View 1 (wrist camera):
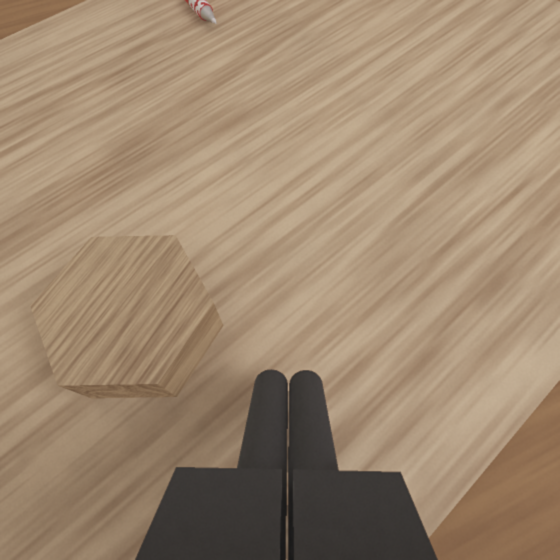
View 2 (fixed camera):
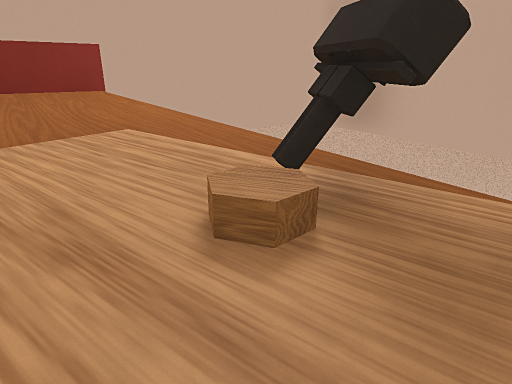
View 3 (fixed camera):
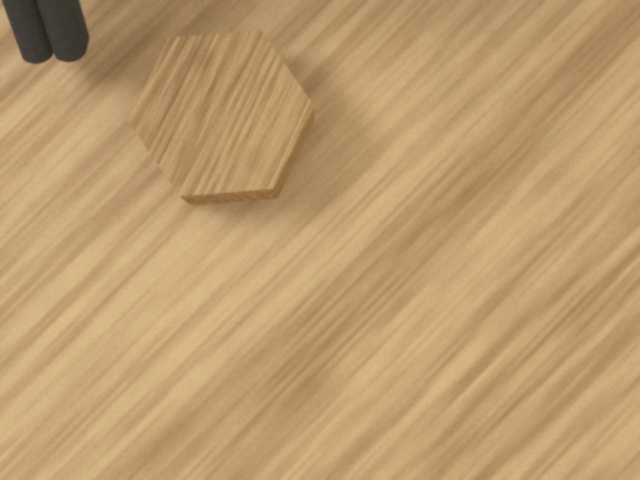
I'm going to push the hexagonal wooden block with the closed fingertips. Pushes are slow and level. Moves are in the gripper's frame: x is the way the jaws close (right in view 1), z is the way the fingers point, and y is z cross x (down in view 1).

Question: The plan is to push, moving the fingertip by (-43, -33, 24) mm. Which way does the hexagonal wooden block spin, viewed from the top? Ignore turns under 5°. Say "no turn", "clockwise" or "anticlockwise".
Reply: anticlockwise

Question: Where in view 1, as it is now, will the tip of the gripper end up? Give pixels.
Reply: (179, 286)
